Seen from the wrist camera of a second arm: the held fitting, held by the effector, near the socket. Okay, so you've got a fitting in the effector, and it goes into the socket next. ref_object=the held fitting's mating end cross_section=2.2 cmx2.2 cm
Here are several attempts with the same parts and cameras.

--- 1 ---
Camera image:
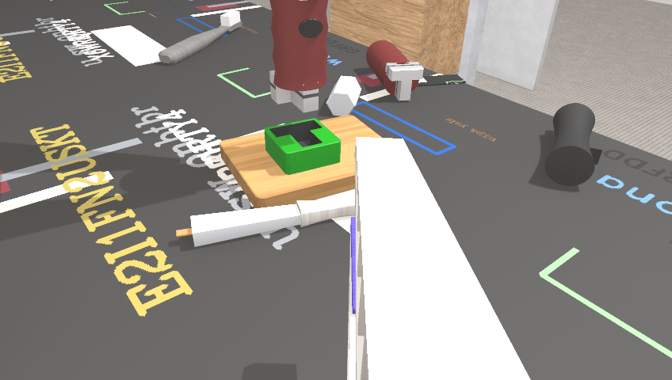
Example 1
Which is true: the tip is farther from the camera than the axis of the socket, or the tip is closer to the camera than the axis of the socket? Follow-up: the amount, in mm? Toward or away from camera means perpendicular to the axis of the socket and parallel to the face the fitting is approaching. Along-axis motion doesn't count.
0 mm
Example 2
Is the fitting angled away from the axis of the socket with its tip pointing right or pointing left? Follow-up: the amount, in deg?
0 degrees
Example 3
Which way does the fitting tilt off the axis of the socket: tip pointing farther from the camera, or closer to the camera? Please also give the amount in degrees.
0 degrees
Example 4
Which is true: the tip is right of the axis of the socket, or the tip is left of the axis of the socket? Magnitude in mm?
0 mm
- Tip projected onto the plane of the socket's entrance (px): [301, 134]

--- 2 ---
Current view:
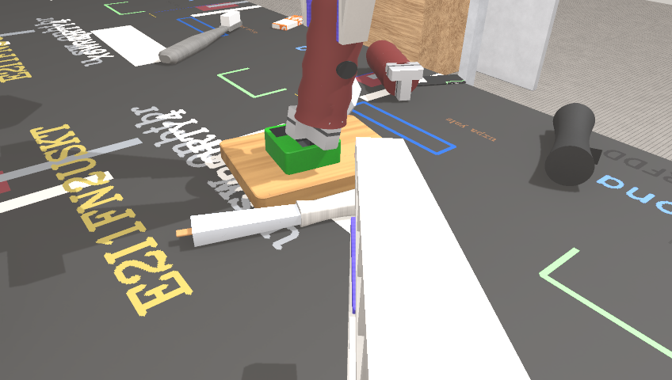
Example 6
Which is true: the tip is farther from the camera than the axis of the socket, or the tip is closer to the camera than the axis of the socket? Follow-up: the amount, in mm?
Closer, 10 mm
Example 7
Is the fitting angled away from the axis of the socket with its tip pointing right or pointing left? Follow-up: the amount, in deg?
Left, 10 degrees
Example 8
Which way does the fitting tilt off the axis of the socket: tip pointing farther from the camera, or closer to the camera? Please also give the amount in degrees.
Closer, 5 degrees
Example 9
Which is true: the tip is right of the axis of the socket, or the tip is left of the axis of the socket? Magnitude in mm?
Right, 7 mm
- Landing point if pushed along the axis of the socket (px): [316, 144]

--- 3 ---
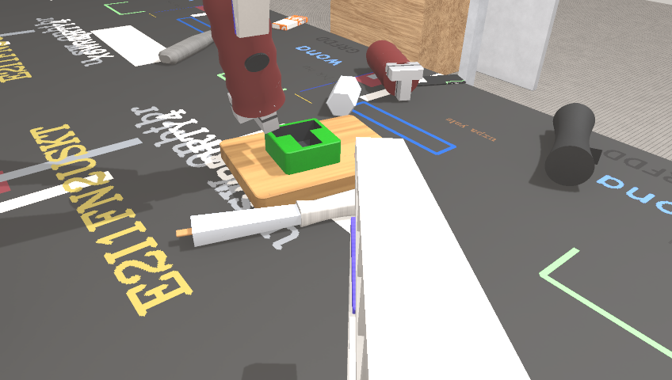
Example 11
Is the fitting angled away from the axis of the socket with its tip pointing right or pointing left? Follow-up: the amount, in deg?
Right, 7 degrees
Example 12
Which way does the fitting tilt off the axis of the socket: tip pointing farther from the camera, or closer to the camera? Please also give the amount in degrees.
Farther, 13 degrees
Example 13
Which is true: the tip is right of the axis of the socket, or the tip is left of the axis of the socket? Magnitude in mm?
Left, 19 mm
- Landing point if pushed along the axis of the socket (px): [264, 133]

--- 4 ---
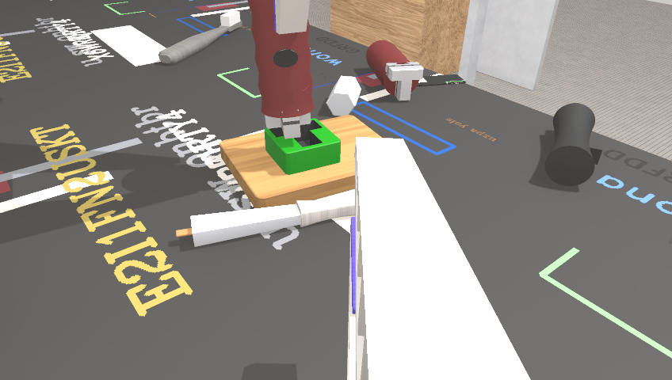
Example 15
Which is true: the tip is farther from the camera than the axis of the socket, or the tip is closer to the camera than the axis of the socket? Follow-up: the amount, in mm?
Closer, 2 mm
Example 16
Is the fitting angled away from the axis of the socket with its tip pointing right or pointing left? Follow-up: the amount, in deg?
Right, 3 degrees
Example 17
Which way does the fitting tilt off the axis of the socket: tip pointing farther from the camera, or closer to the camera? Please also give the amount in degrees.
Closer, 2 degrees
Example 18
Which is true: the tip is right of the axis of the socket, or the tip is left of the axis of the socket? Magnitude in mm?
Left, 6 mm
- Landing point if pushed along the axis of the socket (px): [290, 136]
